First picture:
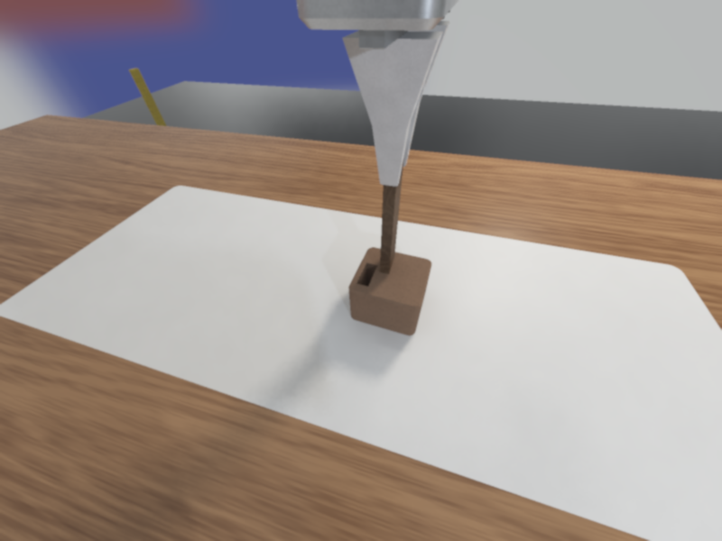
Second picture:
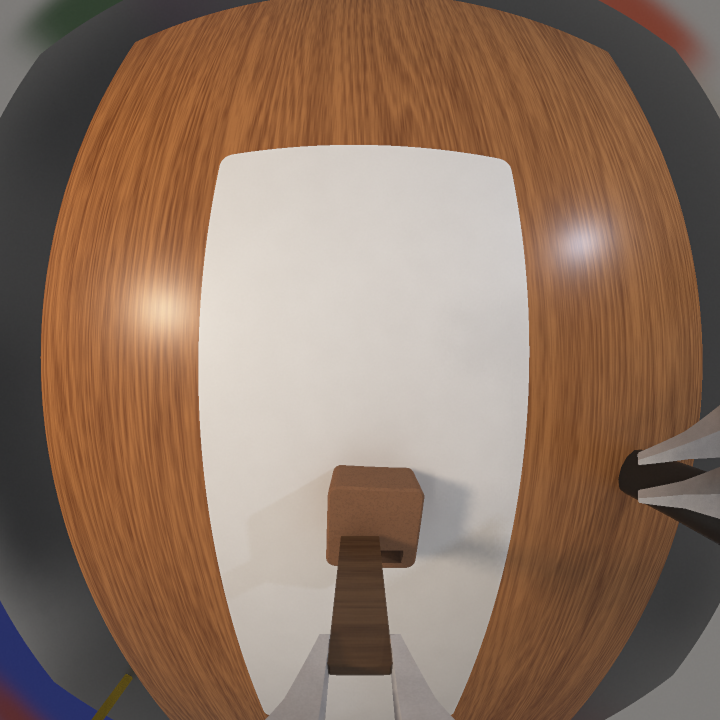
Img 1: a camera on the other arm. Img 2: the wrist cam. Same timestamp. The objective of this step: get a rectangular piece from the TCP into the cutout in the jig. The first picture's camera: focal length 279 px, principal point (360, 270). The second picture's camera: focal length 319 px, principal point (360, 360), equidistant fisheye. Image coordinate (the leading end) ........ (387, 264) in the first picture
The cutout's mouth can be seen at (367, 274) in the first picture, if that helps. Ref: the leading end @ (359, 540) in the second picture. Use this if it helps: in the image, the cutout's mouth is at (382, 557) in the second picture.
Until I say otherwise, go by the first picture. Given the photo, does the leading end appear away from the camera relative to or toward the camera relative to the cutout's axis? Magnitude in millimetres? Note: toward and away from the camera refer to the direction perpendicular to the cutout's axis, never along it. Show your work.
The first picture: leading end at (387, 264), cutout at (367, 274)
The second picture: leading end at (359, 540), cutout at (382, 557)
Let g be the gap along the axis, d the offset away from the first picture's camera, and s the offset to the right in the first picture
s ≈ 17.9 mm
In the first picture it looks 8.6 mm out along the axis: 0.68 g + 0.73 d - 0.04 s = 8.6
In the second picture it looks -13.5 mm across the axis (right is positive): -0.99 d - 0.11 s = -13.5
Solving: g = 1.2 mm, d = 11.6 mm
Answer: away, 11.6 mm

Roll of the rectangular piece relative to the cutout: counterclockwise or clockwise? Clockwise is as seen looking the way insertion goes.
counterclockwise

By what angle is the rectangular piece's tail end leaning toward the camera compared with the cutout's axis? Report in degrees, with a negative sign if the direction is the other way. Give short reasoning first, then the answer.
If it were straight, the rectangular piece would be seen about 45° from end-on
It's seen about 45° from end-on
Its tail end leans 45 - 45 = 0°
Answer: 0
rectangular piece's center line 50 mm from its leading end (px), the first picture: (390, 219)
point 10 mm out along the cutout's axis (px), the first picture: (367, 266)
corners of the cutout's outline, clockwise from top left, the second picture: (363, 550), (403, 550), (401, 563), (362, 562)
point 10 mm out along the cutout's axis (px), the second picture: (383, 565)
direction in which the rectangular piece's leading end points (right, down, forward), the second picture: [0.00, 0.00, 1.00]
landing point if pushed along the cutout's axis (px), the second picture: (359, 539)
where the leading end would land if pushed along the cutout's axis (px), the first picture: (387, 265)

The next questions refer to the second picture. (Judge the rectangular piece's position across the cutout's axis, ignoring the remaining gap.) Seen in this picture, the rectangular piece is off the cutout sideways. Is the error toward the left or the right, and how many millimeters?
Toward the left, 14.3 mm

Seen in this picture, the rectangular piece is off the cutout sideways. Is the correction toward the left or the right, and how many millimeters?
Toward the right, 14.3 mm
